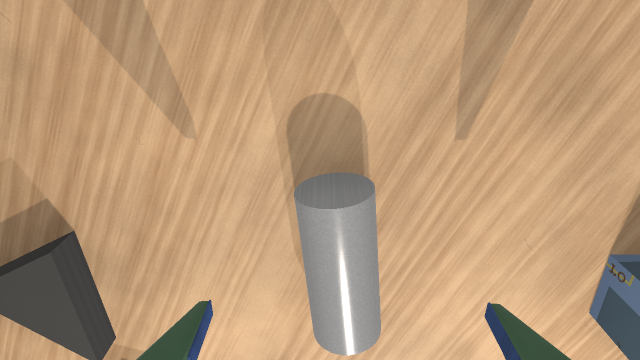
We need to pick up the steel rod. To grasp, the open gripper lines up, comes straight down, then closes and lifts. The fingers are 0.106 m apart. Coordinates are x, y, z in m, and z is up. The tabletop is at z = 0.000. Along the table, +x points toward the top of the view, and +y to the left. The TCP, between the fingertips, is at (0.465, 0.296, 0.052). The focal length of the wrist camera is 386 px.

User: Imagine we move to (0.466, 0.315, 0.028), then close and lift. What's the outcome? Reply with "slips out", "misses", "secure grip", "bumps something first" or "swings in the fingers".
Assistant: slips out

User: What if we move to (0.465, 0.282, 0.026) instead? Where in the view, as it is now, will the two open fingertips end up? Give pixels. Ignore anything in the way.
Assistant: (258, 265) and (494, 266)

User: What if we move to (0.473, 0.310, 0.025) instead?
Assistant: (193, 248) and (433, 250)
